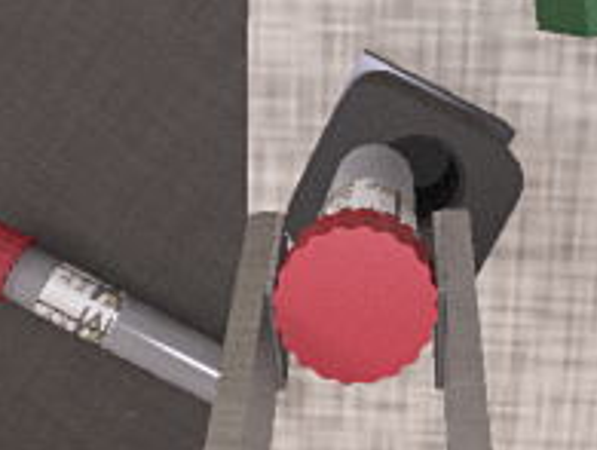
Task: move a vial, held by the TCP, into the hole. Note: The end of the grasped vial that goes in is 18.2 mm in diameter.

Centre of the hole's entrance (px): (418, 181)
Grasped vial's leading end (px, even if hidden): (374, 182)
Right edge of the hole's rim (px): (459, 181)
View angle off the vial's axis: 10°
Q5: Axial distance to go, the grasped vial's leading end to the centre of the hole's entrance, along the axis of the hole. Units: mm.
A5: Unclear when looking along the axis: roughly 0 to 9 mm. A look from the side would help.
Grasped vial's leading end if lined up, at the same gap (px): (418, 181)
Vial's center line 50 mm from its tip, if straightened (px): (367, 229)
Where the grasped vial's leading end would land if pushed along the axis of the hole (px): (374, 182)
